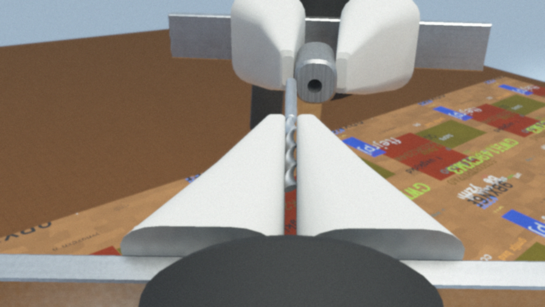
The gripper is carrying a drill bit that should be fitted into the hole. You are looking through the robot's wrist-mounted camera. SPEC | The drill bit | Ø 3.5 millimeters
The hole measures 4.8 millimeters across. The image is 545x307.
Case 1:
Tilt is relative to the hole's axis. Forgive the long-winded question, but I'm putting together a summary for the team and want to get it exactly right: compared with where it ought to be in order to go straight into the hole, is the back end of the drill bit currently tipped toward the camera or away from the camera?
Away
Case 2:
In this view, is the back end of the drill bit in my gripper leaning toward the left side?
No
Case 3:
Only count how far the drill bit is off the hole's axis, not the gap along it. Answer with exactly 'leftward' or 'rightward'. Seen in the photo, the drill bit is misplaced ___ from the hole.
leftward
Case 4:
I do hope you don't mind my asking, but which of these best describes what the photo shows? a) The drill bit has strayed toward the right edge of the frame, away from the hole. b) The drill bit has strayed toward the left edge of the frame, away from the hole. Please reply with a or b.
b
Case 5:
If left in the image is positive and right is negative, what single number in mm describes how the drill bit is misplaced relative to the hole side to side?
+8 mm
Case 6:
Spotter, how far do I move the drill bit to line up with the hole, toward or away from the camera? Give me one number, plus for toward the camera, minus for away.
-1 mm
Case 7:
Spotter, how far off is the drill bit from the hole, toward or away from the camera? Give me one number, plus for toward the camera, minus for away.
+1 mm
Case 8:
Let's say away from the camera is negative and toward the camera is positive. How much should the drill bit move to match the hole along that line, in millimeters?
-1 mm
